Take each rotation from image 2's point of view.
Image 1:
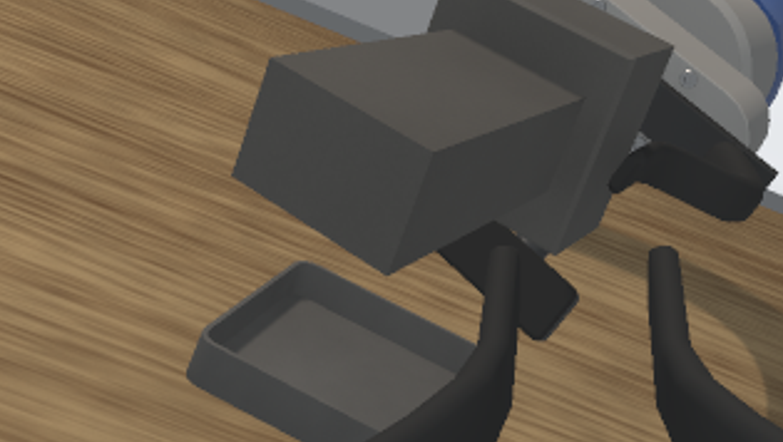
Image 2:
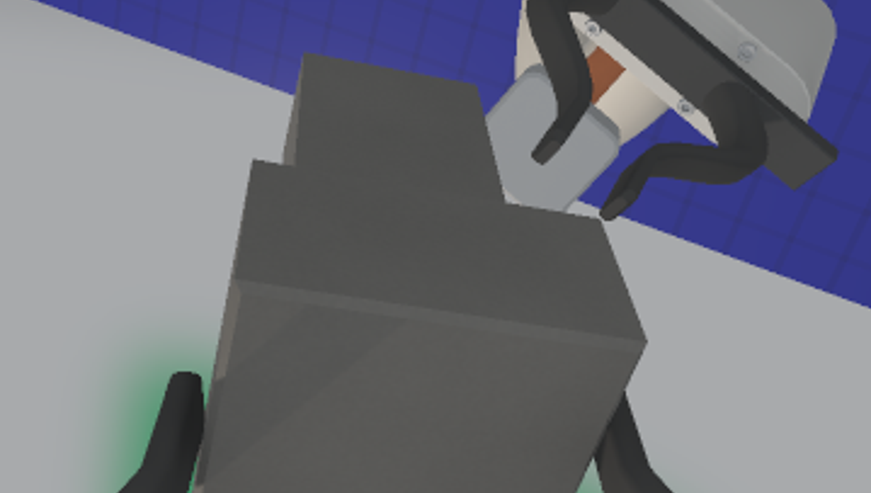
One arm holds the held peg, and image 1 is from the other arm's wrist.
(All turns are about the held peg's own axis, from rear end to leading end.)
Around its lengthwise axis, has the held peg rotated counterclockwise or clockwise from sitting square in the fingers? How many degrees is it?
Clockwise, 13.1°
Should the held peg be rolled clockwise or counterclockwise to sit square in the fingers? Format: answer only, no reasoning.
Counterclockwise
